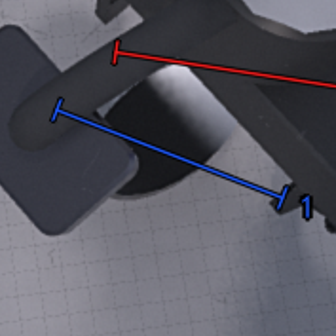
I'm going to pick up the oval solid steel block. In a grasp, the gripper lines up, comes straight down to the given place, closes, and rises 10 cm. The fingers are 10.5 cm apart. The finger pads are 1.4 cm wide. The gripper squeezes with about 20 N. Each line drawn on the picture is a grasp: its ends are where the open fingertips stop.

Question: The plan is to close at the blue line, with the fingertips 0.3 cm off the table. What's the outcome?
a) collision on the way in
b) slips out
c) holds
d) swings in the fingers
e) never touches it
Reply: c
